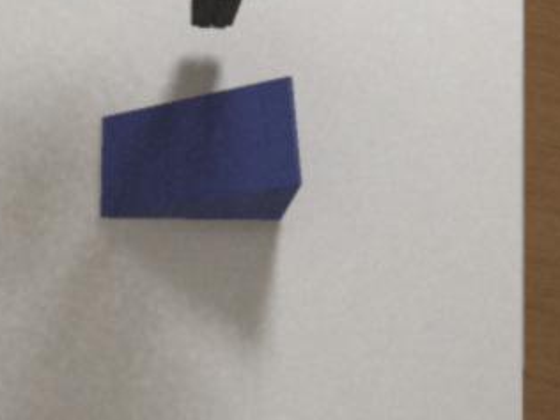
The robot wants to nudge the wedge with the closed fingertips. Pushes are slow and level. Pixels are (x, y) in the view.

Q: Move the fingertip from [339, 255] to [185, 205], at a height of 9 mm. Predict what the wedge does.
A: It slides, and turns clockwise by about 10° (seen from above).

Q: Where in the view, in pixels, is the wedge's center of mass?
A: [218, 155]

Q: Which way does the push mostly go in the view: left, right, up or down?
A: left
